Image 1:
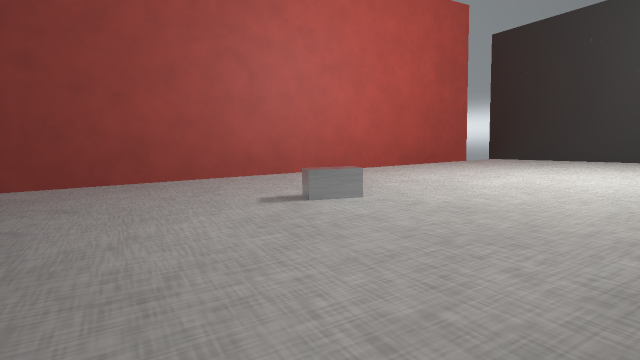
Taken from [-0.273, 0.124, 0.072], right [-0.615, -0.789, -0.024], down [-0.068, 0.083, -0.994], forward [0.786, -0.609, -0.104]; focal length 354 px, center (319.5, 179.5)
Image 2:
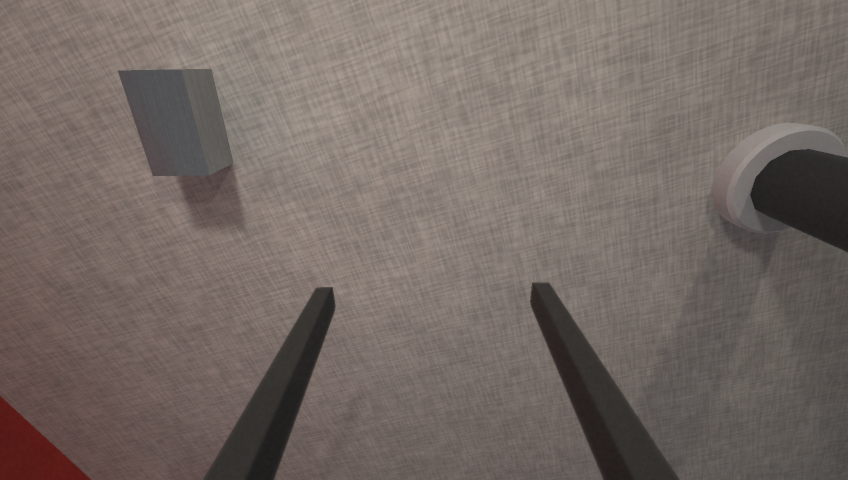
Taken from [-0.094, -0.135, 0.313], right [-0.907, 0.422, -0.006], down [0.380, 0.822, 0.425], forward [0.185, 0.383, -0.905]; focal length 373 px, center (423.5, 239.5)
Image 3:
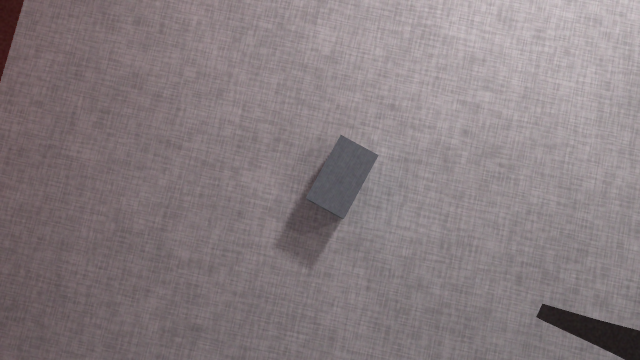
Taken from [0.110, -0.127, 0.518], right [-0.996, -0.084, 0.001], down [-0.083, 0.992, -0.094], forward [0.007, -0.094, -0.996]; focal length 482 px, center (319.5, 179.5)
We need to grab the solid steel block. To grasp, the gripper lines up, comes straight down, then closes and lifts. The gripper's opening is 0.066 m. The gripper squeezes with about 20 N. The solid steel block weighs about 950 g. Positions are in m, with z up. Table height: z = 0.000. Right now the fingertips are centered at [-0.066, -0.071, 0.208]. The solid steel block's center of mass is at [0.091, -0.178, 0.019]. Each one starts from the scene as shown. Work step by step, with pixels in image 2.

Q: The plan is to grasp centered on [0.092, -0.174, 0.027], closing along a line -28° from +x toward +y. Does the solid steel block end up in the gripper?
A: Open fingertips: [133, 126] and [223, 131]
Their height above the table: 0.027 m
Way in: clear.
The fingers overlap it by 0.011 m from their tips.
Width at the pads: 0.044 m
Once gripped, the pads press on it about 5° from head-on.
Weight: about 950 g
Center of mass: [182, 122], 0.004 m horizontally from the middle of where it's gripped
The pads can hold that.
Answer: Yes.

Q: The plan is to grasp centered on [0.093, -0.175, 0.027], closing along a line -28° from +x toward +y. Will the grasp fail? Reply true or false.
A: Open fingertips: [132, 125] and [222, 130]
Their height above the table: 0.027 m
Way in: clear.
The fingers overlap it by 0.012 m from their tips.
Width at the pads: 0.043 m
Once gripped, the pads press on it about 5° from head-on.
Weight: about 950 g
Center of mass: [182, 122], 0.003 m horizontally from the middle of where it's gripped
The pads can hold that.
Answer: false
